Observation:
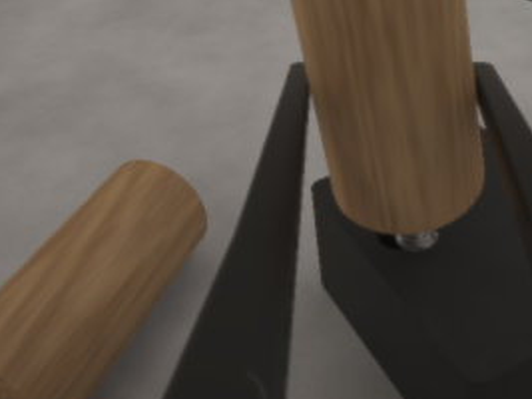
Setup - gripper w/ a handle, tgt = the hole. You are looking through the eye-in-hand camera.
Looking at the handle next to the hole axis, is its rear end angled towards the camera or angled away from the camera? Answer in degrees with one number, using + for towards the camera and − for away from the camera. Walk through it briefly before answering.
If it were straight, the handle would be seen about 47° from end-on
It's seen about 42° from end-on
Its rear end leans 47 - 42 = 5° towards the camera, so its bottom points away from the camera
Answer: +5
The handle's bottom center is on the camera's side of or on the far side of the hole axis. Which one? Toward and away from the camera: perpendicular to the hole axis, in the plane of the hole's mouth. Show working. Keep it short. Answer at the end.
Bottom at (417, 235), hole at (399, 232)
Gap along the axis ≈ 2.3 mm
Pushed straight in, it lands at (417, 242)
Its miss has a component of 10.7 px towards the camera
Scale that way ≈ 3.1 px/mm
Offset = 10.7 / 3.1 = 3.5 mm
Answer: camera's side
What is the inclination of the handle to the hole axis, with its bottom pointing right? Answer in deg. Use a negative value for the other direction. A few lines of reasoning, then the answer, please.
Bottom at (417, 235)
50 mm back along its center line: (387, 56)
If it were straight, that would be at (410, 43)
The difference has a component of 23.7 px left
At about 5.08 px/mm, that's 23.7 / 5.08 = 4.7 mm
Its rear end leans asin(4.7 / 50) = 5° that way, so its bottom points right
Answer: +5
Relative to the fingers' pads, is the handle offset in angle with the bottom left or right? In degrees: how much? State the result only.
10° right
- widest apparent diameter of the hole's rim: 48 px
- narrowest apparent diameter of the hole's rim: 34 px
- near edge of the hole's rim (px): (400, 249)
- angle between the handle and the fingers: 82°
